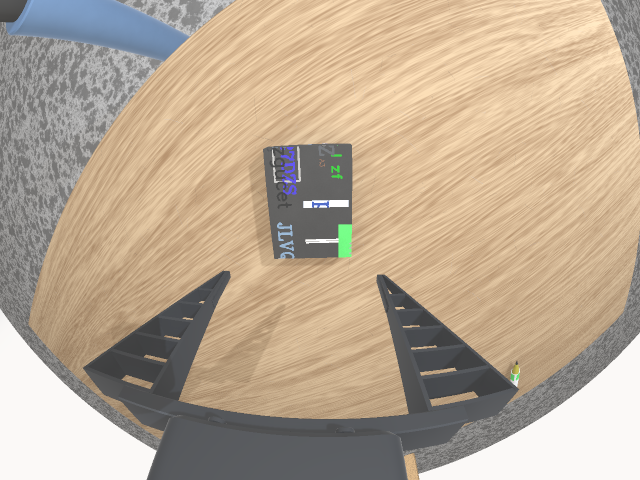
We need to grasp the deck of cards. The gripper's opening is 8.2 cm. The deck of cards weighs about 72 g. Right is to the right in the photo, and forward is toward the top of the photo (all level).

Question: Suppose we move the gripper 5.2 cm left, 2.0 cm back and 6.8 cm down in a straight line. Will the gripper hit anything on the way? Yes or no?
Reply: Yes
